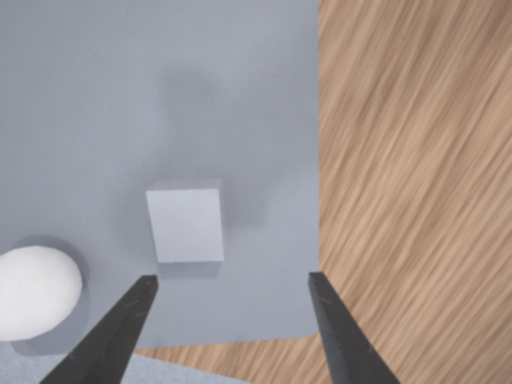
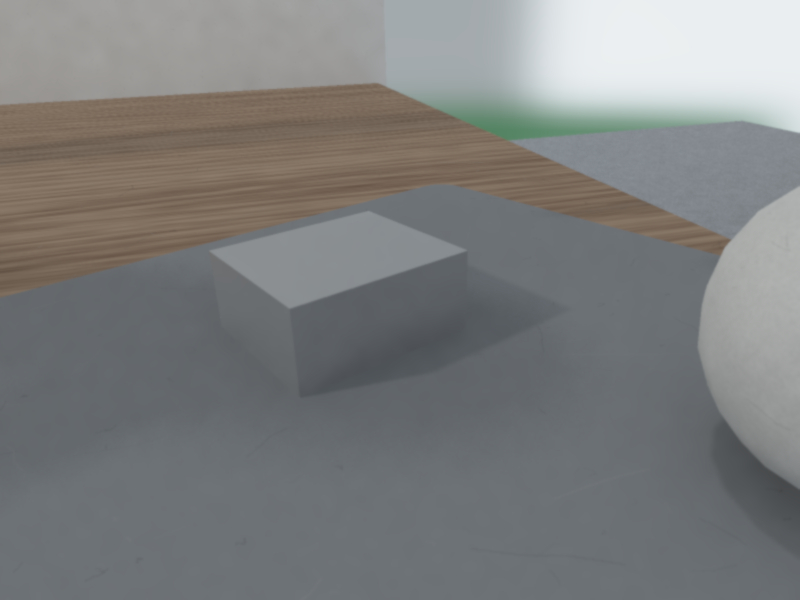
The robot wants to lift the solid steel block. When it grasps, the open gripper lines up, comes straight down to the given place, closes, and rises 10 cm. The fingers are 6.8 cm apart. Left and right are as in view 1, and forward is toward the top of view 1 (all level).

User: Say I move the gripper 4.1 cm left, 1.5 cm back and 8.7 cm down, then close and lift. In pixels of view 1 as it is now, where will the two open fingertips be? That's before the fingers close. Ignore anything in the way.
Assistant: (144, 224) and (232, 222)

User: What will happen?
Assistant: It's held firmly, and lifts cleanly.

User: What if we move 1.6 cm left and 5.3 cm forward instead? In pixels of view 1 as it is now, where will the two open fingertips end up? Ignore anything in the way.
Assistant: (99, 167) and (275, 165)

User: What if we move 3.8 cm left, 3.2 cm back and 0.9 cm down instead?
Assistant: (98, 321) and (228, 319)

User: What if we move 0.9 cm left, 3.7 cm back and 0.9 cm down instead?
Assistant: (155, 327) and (284, 324)

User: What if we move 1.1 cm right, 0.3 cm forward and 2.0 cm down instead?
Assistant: (191, 251) and (322, 249)

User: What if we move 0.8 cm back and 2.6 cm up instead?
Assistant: (136, 343) and (320, 340)

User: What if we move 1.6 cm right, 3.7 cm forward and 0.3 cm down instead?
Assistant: (188, 202) and (351, 199)

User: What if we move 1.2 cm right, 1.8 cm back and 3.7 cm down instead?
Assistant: (201, 266) and (314, 264)

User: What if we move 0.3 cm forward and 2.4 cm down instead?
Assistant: (172, 247) and (299, 245)
